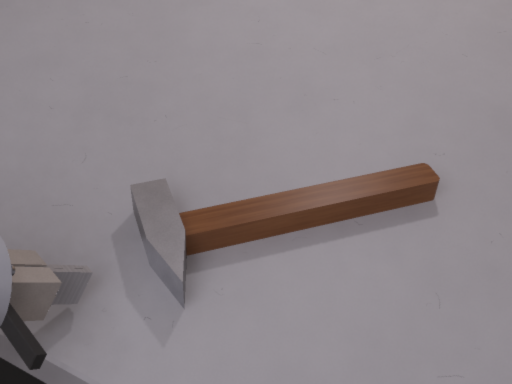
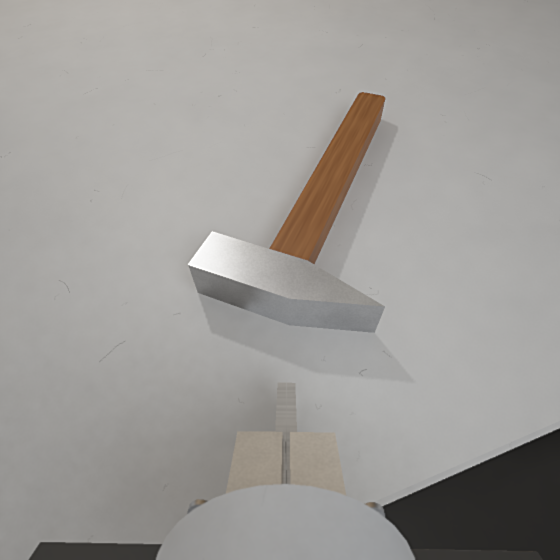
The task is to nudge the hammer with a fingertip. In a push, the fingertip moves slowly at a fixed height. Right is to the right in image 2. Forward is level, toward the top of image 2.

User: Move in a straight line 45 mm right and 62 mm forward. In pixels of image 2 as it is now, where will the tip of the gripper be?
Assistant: (380, 273)

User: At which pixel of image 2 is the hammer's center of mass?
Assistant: (279, 267)

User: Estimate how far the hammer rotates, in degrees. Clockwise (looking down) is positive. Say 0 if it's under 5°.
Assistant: -29

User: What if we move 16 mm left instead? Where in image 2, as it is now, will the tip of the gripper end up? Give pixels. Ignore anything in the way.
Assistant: (242, 405)

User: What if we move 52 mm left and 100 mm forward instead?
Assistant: (187, 219)

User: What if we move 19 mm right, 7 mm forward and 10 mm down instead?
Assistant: (332, 396)

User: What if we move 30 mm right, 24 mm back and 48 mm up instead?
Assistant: (420, 441)
